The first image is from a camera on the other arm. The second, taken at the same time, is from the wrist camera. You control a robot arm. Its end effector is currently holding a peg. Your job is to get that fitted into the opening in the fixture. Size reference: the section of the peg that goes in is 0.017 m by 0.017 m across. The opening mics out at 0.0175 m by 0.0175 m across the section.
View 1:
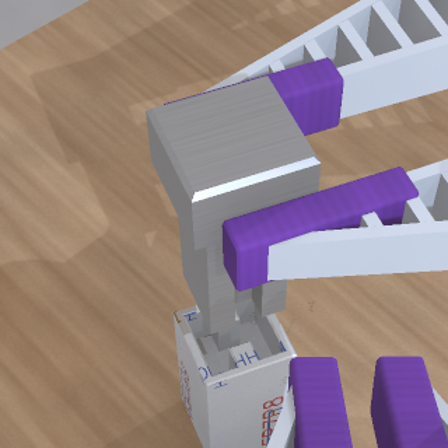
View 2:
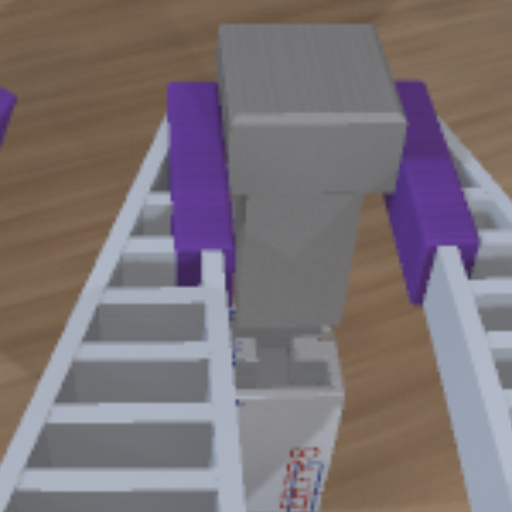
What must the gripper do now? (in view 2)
It's lined up and straight, so slide it straight in.

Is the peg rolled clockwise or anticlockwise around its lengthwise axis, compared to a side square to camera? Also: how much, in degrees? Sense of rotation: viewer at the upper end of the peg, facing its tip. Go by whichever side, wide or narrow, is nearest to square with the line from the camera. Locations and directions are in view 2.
11° anticlockwise

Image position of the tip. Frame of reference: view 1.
[233, 292]

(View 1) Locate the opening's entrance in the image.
[234, 332]

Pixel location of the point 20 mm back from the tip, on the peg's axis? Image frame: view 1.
[232, 229]

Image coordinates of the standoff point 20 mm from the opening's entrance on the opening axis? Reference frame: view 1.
[233, 277]

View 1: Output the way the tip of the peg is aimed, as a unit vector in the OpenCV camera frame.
[0.02, 0.50, 0.87]

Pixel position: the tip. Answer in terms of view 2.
[283, 288]

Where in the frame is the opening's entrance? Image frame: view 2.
[276, 347]

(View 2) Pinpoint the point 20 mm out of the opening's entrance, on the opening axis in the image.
[286, 269]

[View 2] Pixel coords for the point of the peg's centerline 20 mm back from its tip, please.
[293, 200]

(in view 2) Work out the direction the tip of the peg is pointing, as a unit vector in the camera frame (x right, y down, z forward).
[0.00, 0.77, 0.64]

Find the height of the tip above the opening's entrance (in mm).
15

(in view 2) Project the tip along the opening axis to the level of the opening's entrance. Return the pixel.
[275, 347]

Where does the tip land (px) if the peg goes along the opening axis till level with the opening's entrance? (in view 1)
[234, 333]

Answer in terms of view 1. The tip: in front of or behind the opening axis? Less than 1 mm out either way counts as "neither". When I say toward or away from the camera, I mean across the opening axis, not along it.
neither
